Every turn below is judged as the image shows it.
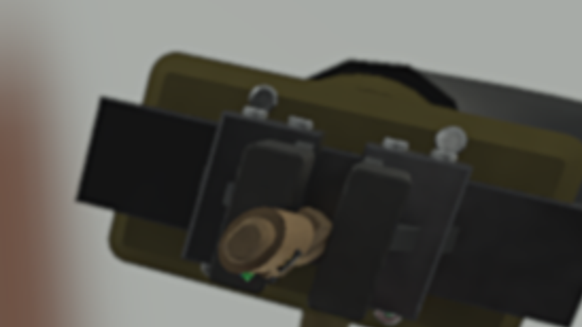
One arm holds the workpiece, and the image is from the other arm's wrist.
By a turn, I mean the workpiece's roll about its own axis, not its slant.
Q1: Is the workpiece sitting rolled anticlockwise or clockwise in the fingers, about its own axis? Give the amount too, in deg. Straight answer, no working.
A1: 31° clockwise
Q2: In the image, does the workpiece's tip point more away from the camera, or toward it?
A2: toward
